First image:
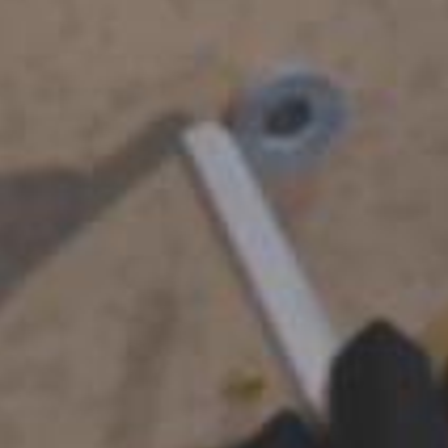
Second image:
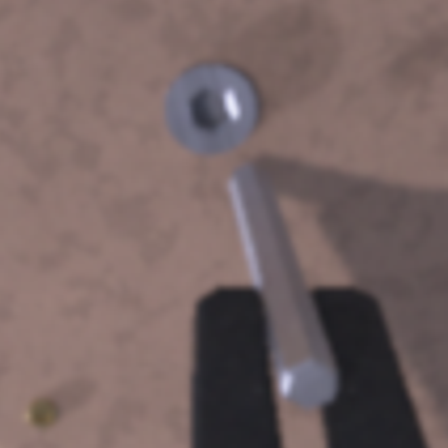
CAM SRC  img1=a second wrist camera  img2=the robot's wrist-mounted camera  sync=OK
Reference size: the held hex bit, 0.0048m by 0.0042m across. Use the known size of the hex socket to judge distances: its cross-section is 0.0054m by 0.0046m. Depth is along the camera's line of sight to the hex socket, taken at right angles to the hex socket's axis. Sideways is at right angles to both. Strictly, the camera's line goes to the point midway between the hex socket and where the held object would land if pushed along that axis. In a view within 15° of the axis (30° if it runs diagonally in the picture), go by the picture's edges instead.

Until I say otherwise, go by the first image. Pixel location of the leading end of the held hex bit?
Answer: (201, 142)
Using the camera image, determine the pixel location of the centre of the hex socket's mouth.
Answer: (289, 122)
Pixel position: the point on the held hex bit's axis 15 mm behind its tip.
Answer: (257, 256)
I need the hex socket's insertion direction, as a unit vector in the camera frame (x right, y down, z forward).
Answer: [-0.40, -0.46, 0.79]
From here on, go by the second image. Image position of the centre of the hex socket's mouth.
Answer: (210, 110)
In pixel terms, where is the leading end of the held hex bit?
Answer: (248, 179)
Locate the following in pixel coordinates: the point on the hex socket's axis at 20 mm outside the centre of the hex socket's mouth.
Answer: (219, 160)
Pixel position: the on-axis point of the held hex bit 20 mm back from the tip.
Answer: (269, 248)
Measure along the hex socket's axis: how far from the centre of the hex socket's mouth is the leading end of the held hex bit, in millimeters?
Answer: 1.5 mm
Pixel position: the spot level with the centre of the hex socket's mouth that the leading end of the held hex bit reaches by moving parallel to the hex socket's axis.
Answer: (247, 175)
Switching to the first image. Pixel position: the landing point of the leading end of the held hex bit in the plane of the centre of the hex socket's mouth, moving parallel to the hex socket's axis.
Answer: (195, 131)
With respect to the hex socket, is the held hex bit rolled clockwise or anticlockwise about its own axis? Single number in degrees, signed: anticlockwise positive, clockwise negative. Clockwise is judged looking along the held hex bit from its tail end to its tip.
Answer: -18
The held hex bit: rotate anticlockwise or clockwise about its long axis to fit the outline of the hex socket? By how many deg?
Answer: 18° anticlockwise
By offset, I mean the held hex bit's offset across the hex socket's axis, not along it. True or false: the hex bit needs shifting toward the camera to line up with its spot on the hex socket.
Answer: False
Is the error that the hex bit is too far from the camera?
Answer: No
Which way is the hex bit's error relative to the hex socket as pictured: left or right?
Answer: Left
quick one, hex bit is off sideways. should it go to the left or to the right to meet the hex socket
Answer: to the right
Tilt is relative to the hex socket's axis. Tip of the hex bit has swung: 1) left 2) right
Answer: 2
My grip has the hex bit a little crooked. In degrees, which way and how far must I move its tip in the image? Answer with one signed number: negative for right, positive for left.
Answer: 3°
